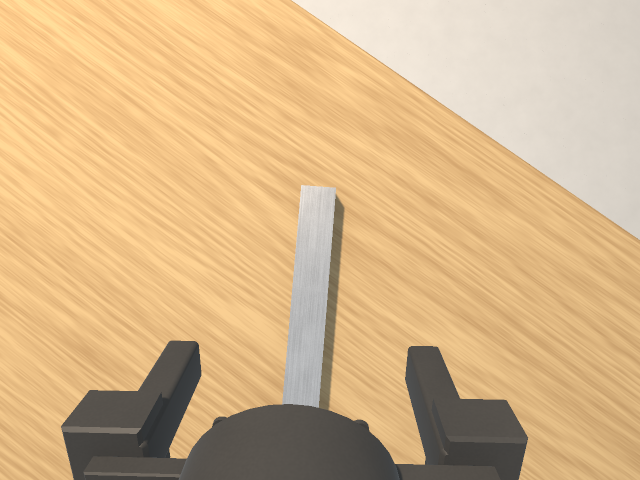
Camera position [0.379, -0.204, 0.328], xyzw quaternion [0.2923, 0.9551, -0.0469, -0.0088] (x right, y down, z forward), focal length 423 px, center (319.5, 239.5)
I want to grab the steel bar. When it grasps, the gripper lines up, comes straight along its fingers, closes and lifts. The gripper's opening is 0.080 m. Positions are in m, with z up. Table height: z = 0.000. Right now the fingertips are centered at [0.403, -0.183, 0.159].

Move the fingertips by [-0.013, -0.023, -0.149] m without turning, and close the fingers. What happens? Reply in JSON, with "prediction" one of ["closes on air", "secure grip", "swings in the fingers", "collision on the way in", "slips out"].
{"prediction": "secure grip"}

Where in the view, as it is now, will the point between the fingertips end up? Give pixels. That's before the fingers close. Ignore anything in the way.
[310, 287]

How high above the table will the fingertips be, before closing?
0.010 m

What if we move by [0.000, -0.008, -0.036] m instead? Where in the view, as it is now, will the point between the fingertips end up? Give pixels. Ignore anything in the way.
[298, 332]

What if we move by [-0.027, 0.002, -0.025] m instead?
[357, 320]

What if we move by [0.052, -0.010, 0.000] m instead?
[177, 414]

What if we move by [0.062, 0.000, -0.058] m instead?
[208, 408]
